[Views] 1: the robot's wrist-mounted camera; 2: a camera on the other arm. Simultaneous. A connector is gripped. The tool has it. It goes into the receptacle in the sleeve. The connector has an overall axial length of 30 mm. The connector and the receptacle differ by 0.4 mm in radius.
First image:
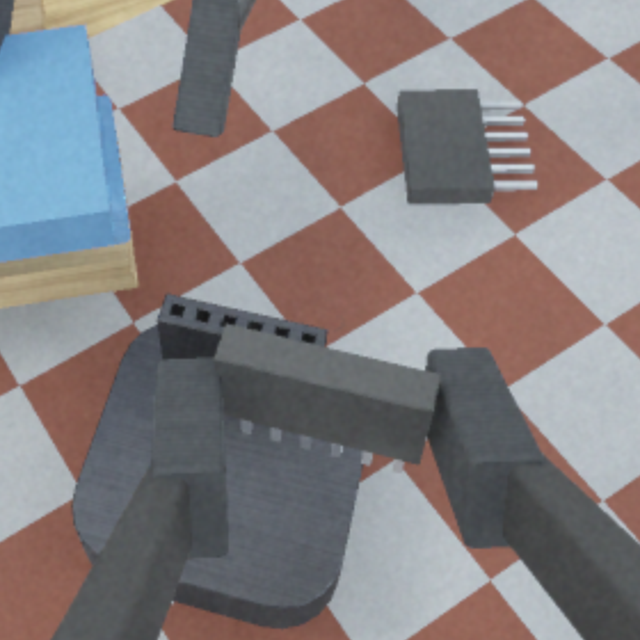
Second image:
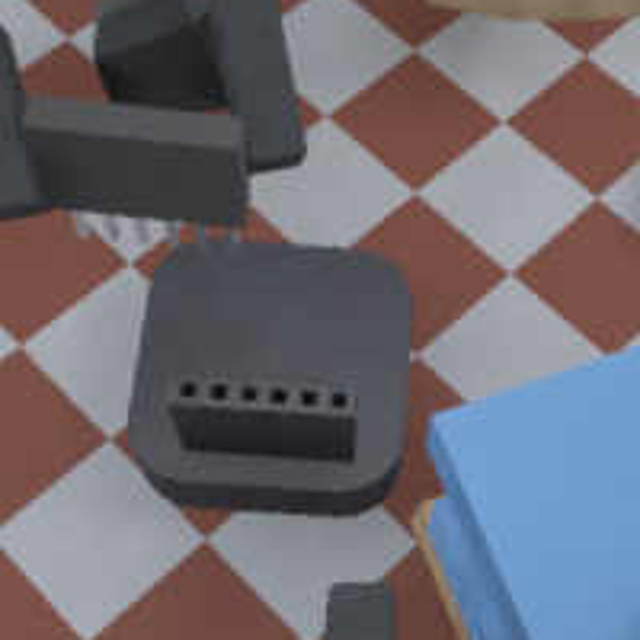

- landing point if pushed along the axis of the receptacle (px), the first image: (318, 465)
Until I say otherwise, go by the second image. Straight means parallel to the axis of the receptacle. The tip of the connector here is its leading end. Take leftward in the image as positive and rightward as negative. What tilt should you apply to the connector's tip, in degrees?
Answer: -2°
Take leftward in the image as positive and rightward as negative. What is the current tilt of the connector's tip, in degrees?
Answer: 2°
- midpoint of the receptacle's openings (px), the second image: (263, 394)
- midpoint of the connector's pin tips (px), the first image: (321, 448)
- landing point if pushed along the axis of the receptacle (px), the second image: (165, 266)
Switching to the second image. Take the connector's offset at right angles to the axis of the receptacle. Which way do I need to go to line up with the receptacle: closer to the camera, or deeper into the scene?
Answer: Closer to the camera.
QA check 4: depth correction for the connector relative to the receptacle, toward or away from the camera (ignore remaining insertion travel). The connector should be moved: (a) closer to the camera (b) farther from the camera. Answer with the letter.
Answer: a
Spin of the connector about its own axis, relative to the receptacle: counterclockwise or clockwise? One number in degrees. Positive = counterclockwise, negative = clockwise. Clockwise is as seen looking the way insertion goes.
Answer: -1
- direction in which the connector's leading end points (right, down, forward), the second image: [-0.07, 0.40, 0.91]
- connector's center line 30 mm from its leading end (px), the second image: (133, 123)
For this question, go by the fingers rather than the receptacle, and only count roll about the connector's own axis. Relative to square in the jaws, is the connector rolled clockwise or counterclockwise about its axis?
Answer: clockwise
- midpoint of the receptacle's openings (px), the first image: (241, 323)
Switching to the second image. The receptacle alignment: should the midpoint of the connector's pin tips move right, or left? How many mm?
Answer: right, 11.7 mm
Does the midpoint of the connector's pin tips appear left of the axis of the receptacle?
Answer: yes
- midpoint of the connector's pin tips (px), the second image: (159, 242)
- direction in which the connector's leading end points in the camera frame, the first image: [0.09, 0.56, 0.82]
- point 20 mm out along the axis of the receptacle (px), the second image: (255, 337)
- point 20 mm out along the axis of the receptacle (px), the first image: (240, 266)
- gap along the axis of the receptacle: 7.5 mm
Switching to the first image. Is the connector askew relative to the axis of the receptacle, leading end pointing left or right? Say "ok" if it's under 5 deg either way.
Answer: ok
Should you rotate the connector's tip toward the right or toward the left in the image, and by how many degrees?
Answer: Toward the left, 2°
